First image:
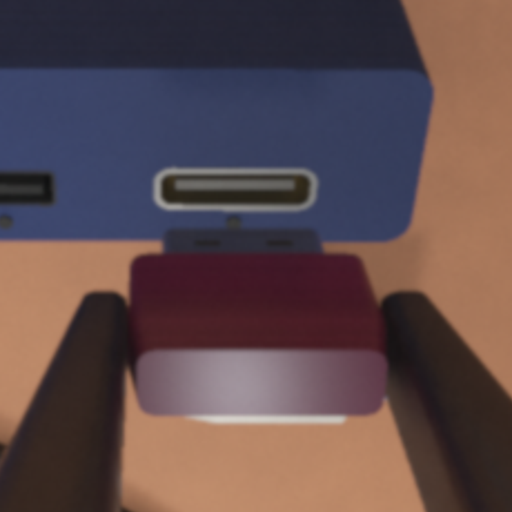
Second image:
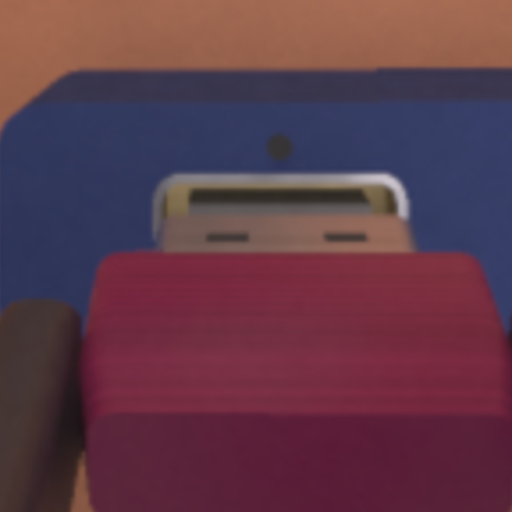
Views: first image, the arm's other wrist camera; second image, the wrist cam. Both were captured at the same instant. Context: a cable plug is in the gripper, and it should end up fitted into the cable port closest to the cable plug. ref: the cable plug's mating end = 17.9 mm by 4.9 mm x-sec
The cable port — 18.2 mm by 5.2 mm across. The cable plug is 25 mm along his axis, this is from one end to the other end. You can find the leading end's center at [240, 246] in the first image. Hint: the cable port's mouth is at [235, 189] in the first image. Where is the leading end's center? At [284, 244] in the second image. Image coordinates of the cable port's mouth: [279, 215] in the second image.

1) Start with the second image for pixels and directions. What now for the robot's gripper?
Swing the cable plug's back end 15 degrees up in the image, pivoting on its leading end. Then push it straight in.
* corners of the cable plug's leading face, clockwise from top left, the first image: [161, 227], [320, 227], [318, 265], [161, 265]
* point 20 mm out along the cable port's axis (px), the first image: [246, 318]
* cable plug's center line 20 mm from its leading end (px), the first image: [256, 352]
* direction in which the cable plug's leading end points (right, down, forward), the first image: [0.00, -0.30, 0.95]
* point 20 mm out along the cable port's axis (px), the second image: [292, 281]
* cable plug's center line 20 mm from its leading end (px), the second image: [297, 416]
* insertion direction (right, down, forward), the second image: [0.01, -0.03, 1.00]
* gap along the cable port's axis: 9.6 mm
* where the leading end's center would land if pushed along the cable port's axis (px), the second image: [279, 216]
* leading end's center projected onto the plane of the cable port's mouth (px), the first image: [235, 188]
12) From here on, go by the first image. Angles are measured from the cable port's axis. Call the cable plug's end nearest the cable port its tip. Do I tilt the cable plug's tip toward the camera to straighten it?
Yes.
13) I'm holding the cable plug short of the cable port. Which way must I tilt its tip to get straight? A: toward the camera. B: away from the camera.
A
